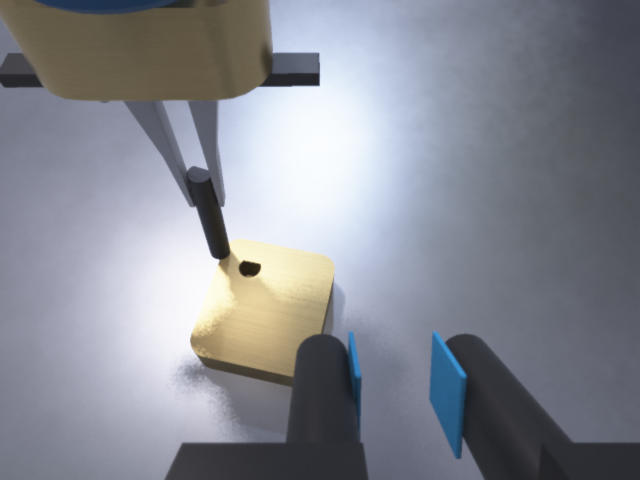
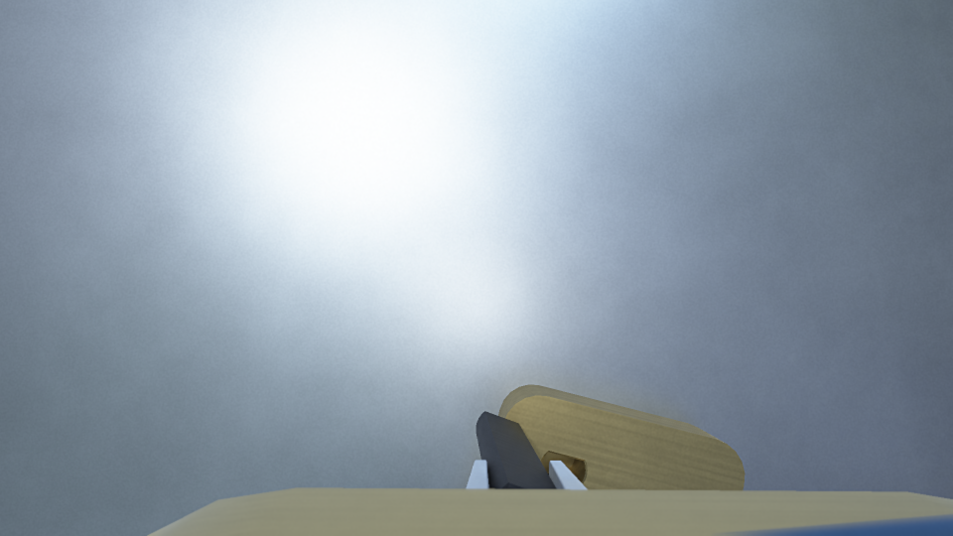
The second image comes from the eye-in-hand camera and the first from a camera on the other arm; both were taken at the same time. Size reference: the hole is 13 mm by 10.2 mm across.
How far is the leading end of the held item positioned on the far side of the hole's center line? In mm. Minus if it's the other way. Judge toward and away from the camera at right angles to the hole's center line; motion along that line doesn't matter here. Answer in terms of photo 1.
17.0
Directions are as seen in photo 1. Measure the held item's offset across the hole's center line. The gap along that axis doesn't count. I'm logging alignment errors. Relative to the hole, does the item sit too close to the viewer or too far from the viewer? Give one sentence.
It sits too far from the viewer.
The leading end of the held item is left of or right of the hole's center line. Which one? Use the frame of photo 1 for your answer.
Left
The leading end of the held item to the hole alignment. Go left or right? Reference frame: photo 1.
Right
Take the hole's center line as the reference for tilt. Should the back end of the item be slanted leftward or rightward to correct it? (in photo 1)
It should be slanted leftward.
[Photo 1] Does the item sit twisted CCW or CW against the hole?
It sits twisted 5.9° CW.
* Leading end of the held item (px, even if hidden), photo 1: [220, 251]
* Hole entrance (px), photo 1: [250, 267]
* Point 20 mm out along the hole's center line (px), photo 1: [245, 251]
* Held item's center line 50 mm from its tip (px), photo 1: [207, 204]
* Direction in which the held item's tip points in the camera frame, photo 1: [-0.05, 0.53, 0.85]
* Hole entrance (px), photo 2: [563, 469]
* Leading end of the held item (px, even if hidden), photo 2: [497, 428]
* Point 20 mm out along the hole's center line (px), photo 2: [574, 490]
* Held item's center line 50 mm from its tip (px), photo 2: [515, 474]
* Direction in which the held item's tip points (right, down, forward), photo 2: [-0.04, 0.06, 1.00]
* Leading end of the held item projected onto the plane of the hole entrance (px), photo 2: [497, 428]
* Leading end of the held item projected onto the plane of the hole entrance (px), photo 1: [220, 251]
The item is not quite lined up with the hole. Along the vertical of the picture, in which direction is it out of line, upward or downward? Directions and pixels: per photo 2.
Upward
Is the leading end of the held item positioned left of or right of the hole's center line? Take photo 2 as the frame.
Left
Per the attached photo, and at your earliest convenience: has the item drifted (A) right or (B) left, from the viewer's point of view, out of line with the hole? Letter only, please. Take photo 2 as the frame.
B
